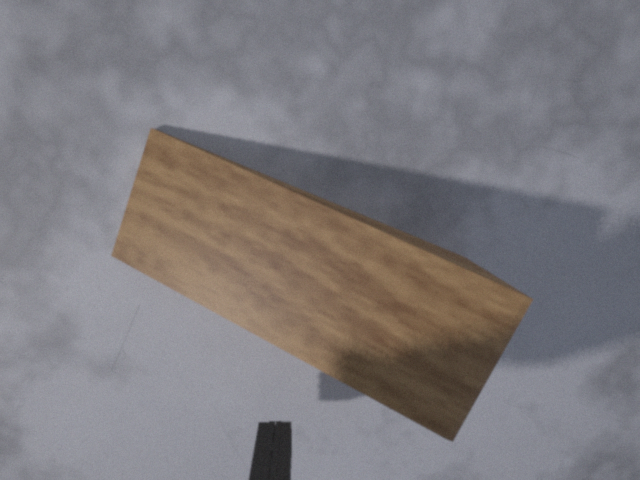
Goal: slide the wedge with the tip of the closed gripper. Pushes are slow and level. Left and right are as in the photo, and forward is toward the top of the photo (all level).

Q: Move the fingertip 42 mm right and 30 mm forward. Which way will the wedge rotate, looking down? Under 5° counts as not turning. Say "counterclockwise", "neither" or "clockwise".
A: counterclockwise

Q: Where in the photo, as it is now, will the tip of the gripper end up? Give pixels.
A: [400, 353]

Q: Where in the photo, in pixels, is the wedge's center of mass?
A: [340, 284]
